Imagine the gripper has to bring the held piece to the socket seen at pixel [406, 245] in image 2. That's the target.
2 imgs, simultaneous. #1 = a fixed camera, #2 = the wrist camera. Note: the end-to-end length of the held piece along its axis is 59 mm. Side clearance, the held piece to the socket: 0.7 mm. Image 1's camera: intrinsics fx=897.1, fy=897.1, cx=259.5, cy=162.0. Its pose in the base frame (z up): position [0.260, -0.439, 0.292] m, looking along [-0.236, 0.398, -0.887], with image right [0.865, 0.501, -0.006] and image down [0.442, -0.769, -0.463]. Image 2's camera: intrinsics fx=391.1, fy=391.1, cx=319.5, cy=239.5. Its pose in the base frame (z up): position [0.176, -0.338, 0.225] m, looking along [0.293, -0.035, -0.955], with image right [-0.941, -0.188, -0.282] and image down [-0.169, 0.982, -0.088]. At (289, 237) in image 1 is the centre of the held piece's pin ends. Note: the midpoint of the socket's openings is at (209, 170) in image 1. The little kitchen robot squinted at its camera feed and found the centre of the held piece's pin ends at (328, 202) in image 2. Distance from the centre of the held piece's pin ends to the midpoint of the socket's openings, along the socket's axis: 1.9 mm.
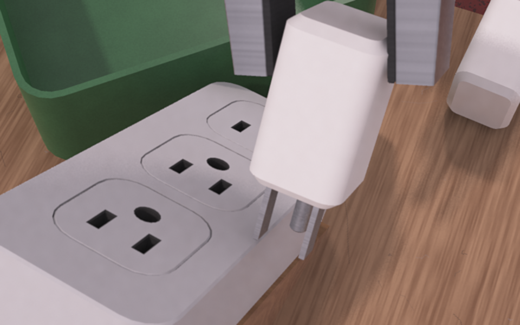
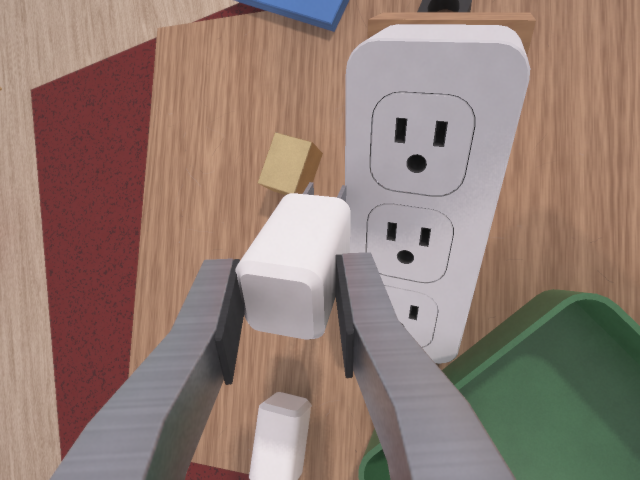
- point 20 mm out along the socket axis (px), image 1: (230, 108)
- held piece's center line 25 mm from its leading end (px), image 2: (311, 238)
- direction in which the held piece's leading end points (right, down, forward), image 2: [0.25, -0.56, 0.79]
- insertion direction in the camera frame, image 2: [0.34, -0.55, 0.77]
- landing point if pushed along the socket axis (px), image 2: (330, 200)
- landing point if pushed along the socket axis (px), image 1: (287, 243)
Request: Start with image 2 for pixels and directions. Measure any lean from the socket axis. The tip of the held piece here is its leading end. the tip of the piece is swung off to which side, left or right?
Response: left
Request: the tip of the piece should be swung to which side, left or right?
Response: right
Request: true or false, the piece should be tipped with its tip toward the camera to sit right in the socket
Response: true
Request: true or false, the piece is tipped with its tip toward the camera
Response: false
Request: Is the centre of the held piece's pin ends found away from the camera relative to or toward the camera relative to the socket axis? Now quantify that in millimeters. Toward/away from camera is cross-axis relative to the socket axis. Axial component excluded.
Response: toward, 4 mm
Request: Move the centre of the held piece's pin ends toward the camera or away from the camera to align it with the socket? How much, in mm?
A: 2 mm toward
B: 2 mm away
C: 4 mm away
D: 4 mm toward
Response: C
